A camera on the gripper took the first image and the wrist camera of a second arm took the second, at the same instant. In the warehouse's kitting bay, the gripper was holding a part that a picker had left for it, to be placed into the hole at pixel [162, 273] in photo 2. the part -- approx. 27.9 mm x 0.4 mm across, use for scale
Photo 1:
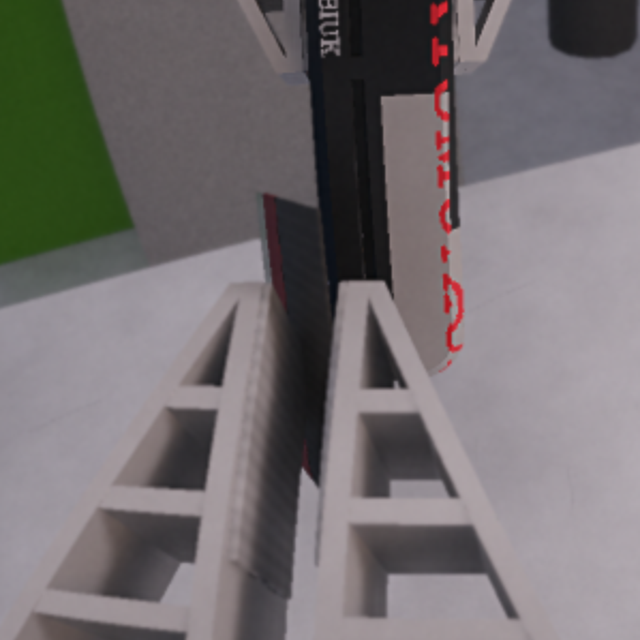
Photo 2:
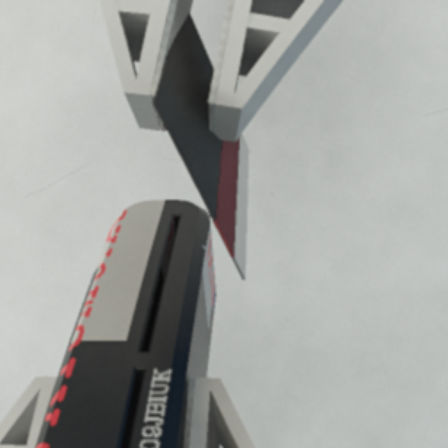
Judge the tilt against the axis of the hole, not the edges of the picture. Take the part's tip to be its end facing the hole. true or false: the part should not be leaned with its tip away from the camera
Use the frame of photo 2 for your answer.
true

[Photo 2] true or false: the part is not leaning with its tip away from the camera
false

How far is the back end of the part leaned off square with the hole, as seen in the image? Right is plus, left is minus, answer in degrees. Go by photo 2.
-18°

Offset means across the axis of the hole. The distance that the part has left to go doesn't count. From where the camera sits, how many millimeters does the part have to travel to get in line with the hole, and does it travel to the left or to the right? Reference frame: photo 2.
12 mm, to the left

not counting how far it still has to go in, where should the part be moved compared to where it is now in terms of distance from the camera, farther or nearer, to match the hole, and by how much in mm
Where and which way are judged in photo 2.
nearer, 8 mm

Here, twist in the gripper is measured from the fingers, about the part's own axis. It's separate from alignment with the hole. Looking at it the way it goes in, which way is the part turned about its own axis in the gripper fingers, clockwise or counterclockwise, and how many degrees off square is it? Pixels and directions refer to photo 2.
4° counterclockwise

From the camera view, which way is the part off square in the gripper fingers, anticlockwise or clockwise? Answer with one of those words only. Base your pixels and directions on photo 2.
anticlockwise
